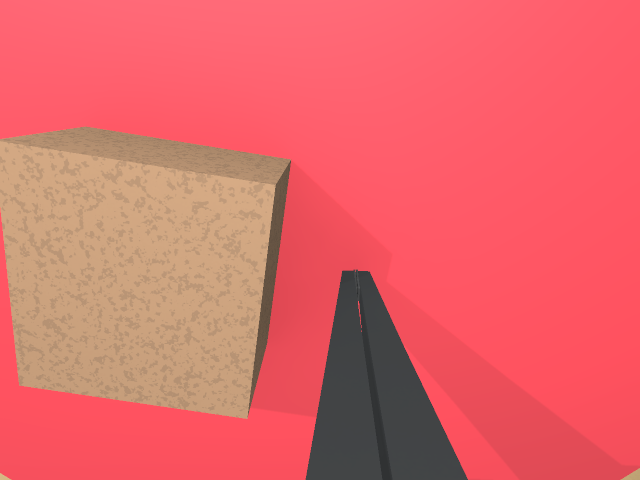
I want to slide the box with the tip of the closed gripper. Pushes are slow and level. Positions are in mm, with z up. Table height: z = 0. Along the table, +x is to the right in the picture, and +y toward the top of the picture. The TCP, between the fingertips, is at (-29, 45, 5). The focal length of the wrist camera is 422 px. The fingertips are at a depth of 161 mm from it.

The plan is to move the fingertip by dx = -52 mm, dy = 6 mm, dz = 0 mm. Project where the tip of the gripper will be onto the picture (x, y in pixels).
(217, 258)

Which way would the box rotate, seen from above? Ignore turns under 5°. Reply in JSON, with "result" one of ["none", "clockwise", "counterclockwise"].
{"result": "none"}

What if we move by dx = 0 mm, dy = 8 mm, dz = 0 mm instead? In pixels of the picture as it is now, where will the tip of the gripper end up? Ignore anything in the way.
(356, 256)

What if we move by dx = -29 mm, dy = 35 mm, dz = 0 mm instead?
(275, 185)
